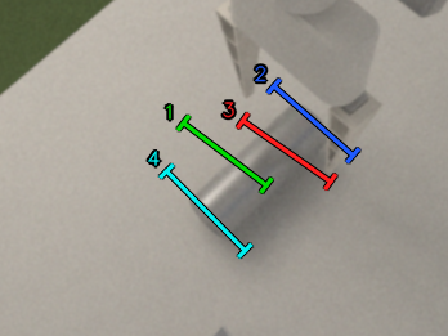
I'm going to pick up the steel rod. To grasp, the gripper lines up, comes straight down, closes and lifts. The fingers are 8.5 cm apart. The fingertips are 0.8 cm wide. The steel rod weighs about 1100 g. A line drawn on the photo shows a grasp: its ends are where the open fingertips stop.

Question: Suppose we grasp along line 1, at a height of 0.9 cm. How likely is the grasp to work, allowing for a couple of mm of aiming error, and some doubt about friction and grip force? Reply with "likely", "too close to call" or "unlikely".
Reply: unlikely
